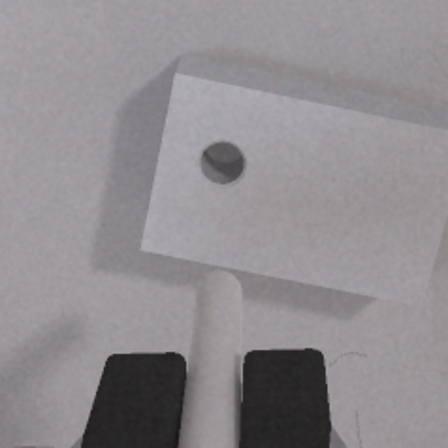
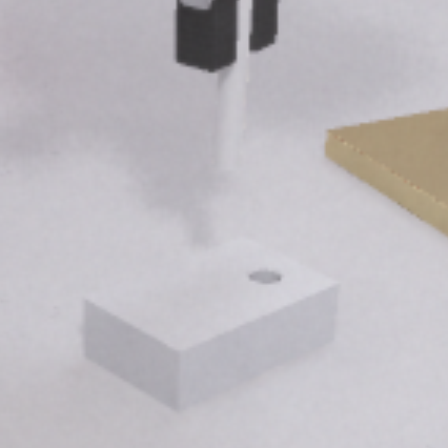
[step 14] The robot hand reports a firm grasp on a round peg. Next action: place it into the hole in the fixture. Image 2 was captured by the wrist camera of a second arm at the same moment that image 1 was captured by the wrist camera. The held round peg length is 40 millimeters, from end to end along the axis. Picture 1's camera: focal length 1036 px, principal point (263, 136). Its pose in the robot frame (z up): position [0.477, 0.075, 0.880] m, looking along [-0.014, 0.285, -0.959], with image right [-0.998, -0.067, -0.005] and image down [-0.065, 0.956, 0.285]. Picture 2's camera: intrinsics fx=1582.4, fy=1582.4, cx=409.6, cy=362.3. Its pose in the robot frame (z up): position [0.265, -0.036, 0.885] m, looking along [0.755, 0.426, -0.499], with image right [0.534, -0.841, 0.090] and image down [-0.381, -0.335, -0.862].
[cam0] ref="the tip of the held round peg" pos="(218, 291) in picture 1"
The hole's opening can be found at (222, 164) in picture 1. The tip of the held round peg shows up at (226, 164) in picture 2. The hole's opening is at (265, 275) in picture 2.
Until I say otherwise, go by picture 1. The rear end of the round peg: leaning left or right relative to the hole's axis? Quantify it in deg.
right, 1°

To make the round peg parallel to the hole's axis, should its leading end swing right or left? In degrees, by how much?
right, 1°
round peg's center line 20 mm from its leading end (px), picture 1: (214, 370)

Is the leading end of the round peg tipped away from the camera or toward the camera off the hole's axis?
away

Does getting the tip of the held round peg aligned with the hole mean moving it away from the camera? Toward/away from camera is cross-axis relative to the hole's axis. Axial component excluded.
no

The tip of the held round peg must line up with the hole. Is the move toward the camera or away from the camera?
toward
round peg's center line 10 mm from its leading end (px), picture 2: (229, 114)
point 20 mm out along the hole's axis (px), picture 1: (214, 218)
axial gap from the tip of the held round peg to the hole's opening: 20 mm
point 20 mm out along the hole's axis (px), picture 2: (270, 177)
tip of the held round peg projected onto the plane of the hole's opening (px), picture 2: (223, 261)
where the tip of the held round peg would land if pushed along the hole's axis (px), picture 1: (225, 228)
